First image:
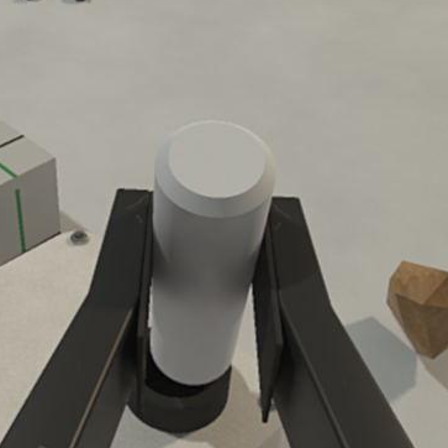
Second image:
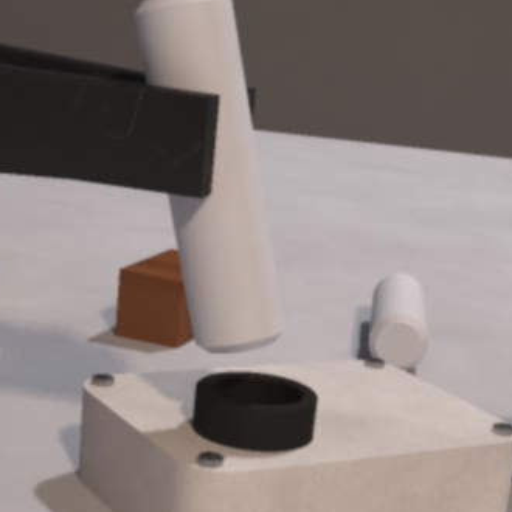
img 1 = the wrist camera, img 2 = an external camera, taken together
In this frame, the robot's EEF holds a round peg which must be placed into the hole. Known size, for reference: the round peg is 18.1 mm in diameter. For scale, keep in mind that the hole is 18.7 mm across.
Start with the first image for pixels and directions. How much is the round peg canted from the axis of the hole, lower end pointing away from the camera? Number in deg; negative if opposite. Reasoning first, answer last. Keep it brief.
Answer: If it were straight, the round peg would be seen about 40° from end-on
It's seen about 24° from end-on
Its tail end leans 40 - 24 = 16° toward the camera, so its lower end points away from the camera
So: 16

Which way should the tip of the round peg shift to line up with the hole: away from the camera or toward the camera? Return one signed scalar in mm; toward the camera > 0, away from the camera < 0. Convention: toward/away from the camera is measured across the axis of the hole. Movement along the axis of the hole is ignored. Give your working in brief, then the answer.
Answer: The first image: lower end at (192, 347), hole at (177, 362)
The second image: lower end at (241, 344), hole at (257, 389)
Let g be the gap along the axis, d the offset away from the first image's camera, and s the offset to the right in the first image
s ≈ 3.1 mm
In the first image it looks 3.3 mm out along the axis: 0.63 g + 0.78 d - 0.01 s = 3.3
In the second image it looks 8.4 mm out along the axis: 0.96 g - 0.08 d - 0.28 s = 8.4
Solving: g = 9.4 mm, d = -3.3 mm
So: -3.3

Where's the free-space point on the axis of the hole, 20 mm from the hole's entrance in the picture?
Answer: (181, 300)

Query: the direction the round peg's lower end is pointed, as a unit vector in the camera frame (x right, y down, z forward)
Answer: [0.00, 0.61, 0.79]

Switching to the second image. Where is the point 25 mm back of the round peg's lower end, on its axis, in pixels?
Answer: (219, 218)

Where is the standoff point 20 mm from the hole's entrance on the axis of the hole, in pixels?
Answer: (267, 293)

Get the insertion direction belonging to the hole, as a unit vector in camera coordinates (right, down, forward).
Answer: [-0.12, 0.92, 0.36]

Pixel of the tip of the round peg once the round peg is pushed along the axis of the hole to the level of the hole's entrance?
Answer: (237, 390)

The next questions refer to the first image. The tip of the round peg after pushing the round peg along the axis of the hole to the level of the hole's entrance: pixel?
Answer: (189, 375)

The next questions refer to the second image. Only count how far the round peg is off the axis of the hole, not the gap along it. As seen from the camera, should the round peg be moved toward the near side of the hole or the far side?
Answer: far
